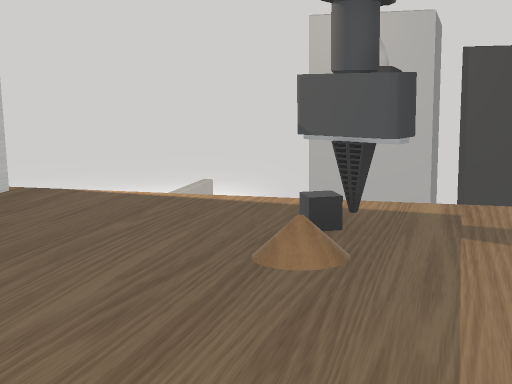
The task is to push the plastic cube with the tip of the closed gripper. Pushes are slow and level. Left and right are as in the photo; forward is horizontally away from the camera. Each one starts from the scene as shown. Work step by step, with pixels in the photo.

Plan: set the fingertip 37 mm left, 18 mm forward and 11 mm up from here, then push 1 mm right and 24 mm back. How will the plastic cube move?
Center of mass: (320, 210)
Path: (316, 199) to (319, 204)
The line of the push goes through the center of mass.
That leaves almost no lever to turn it.
Answer: It slides along with almost no turn.

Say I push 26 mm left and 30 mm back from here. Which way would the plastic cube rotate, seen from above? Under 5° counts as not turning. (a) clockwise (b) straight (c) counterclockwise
Center of mass: (320, 210)
Path: (353, 212) to (331, 218)
Looking along the push, its line passes 15 mm left of the center of mass.
Pushing on the left turns it clockwise.
Answer: a

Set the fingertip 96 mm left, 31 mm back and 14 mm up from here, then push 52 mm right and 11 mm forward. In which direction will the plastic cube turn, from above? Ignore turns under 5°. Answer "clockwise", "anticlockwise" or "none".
Center of mass: (320, 210)
Path: (261, 205) to (313, 202)
The line of the push goes through the center of mass.
That leaves almost no lever to turn it.
Answer: none

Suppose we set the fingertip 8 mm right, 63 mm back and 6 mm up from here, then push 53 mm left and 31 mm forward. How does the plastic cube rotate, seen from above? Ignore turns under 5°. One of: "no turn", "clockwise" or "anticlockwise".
Center of mass: (320, 210)
Path: (371, 219) to (313, 213)
Looking along the push, its line passes 16 mm left of the center of mass.
Pushing on the left turns it clockwise.
Answer: clockwise

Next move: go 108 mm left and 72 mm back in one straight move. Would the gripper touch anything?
Path of the gripper's tip: (353, 212) to (249, 229)
Height above the table: 12 mm to 12 mm
After 13 mm, a finger hits the plastic cube at (334, 191).
Answer: Yes
